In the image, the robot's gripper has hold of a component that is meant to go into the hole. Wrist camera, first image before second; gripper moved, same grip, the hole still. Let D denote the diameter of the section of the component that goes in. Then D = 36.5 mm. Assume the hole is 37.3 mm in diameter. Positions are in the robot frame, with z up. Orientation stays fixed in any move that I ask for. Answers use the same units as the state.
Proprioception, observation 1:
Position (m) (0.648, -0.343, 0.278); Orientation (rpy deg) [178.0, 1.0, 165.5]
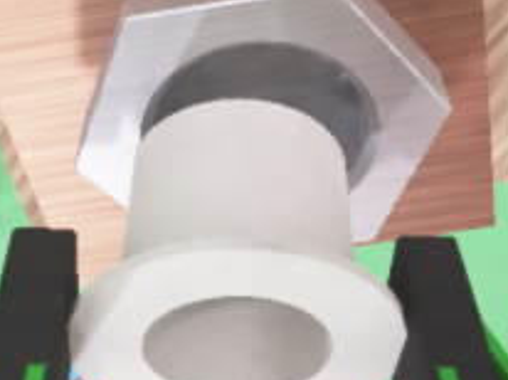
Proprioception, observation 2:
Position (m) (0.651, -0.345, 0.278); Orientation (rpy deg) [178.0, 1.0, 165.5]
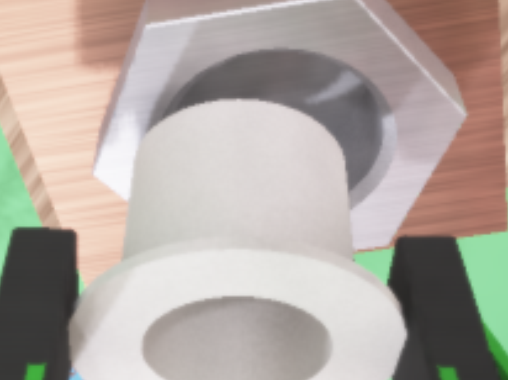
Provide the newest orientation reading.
[178.0, 1.0, 165.5]

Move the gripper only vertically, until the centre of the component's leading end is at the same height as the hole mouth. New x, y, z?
(0.651, -0.345, 0.275)

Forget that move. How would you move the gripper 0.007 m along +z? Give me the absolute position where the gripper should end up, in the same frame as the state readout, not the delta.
(0.651, -0.345, 0.285)

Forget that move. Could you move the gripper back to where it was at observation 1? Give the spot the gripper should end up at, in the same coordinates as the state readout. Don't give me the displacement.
(0.648, -0.343, 0.278)
